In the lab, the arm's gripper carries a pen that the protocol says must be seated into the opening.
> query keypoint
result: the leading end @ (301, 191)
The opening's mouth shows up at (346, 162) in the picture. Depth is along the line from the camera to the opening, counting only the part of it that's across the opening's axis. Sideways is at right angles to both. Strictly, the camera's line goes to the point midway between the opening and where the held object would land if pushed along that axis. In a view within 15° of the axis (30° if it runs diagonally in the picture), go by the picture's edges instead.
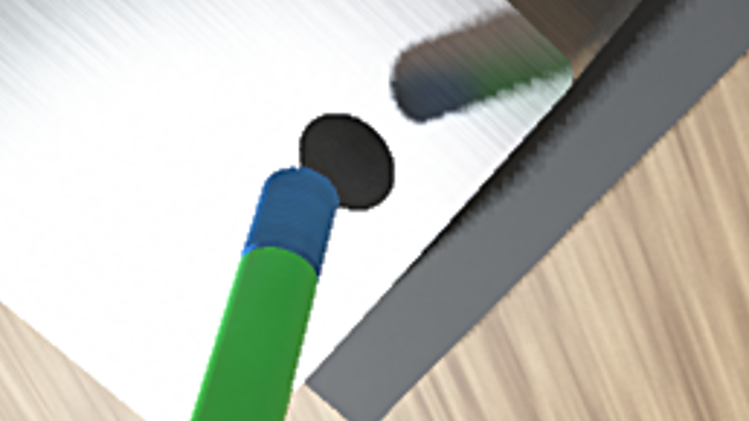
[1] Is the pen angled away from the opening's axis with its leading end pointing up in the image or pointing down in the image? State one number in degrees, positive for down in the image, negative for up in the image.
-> -19
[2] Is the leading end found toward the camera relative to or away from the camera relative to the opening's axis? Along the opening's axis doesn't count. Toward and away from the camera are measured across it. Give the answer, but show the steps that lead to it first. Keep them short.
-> Leading end at (301, 191), opening at (346, 162)
Gap along the axis ≈ 11.7 mm
Pushed straight in, it lands at (348, 148)
Its miss has a component of 11.3 px toward the camera
Scale that way ≈ 7.47 px/mm
Offset = 11.3 / 7.47 = 1.5 mm
=> Toward
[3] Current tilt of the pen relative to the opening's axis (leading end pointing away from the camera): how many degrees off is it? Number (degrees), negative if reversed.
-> 0
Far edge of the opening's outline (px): (314, 192)
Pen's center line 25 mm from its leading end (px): (254, 360)
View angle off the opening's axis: 35°
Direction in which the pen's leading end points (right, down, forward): [0.04, -0.74, 0.68]
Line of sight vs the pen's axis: 40°
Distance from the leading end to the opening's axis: 1.8 mm
